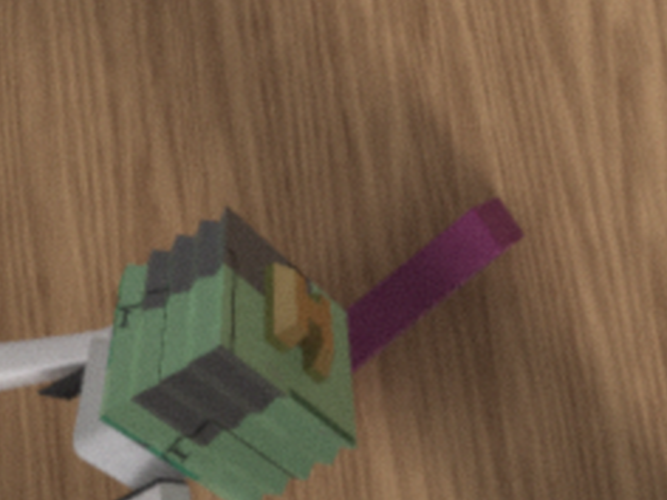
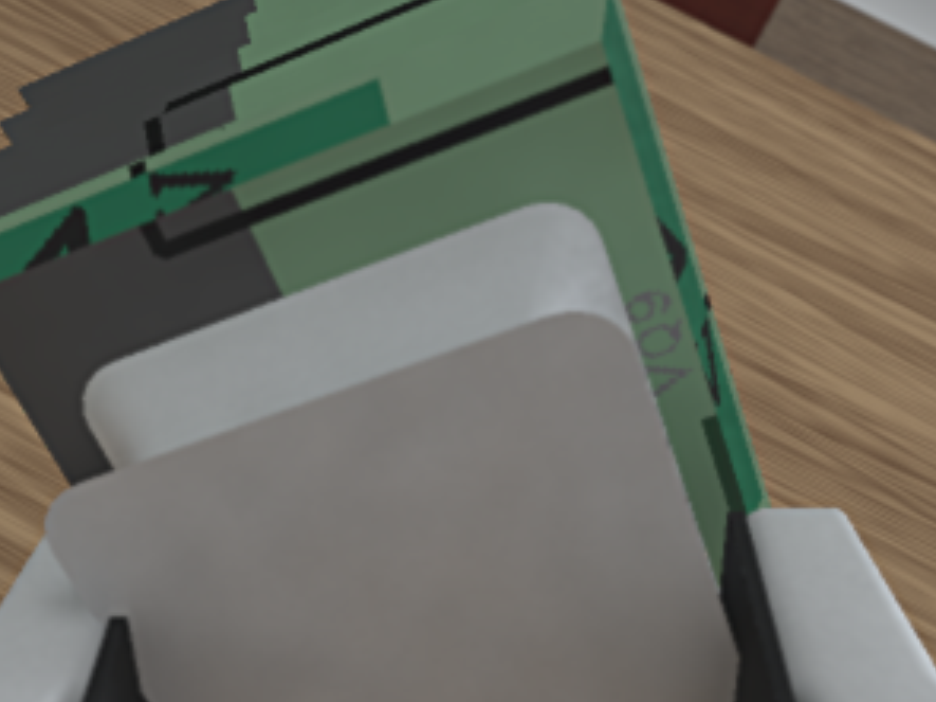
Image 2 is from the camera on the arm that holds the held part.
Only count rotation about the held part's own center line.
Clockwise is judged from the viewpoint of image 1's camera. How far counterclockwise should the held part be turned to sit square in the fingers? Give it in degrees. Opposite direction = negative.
19
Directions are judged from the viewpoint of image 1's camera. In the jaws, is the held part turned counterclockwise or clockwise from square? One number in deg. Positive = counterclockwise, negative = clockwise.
-19
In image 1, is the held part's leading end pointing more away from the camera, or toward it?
Toward
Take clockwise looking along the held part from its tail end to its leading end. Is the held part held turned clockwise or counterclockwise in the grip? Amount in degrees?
19° counterclockwise
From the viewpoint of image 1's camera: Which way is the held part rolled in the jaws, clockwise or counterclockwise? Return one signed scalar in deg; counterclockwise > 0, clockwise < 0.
-19
